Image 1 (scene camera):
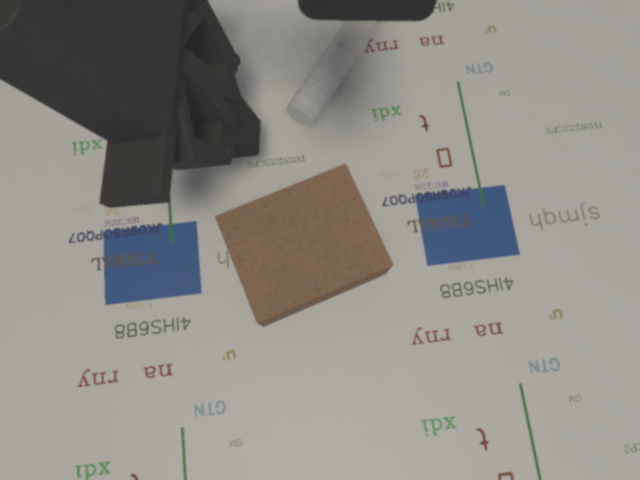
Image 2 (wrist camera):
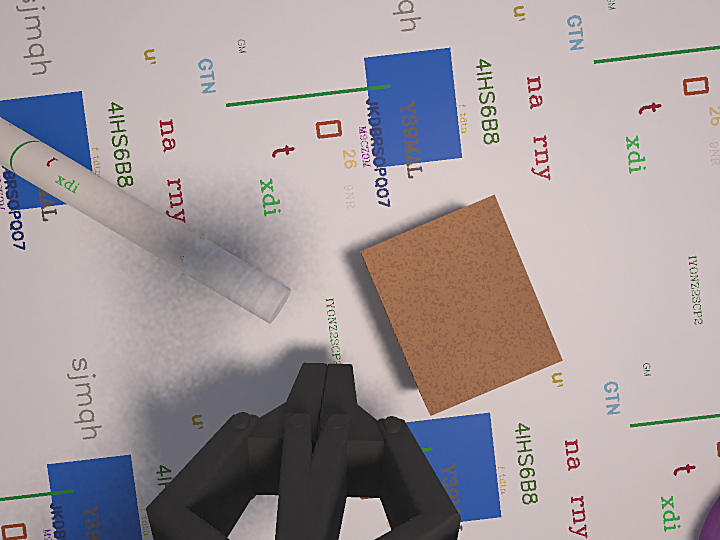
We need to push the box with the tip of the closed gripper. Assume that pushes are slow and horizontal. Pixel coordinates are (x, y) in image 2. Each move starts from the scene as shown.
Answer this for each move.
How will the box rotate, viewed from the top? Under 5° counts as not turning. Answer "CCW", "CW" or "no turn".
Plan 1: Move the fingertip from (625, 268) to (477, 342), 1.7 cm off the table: CW
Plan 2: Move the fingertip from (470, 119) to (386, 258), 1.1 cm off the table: CCW
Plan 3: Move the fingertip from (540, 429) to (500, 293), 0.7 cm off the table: CCW
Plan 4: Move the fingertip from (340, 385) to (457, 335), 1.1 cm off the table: CCW
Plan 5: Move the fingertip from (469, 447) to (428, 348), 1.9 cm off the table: CW
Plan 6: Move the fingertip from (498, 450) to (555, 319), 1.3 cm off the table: CCW
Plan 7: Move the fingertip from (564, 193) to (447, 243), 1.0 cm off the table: CCW
